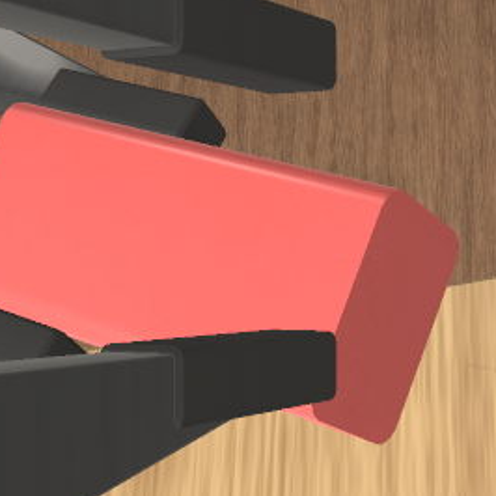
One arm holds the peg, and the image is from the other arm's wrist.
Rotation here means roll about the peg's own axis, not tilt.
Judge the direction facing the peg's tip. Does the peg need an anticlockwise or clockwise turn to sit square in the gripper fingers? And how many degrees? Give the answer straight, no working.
14° clockwise

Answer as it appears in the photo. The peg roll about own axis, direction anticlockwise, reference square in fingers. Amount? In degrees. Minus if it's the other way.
+14

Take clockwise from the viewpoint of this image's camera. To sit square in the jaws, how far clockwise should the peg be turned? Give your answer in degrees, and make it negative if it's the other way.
+14
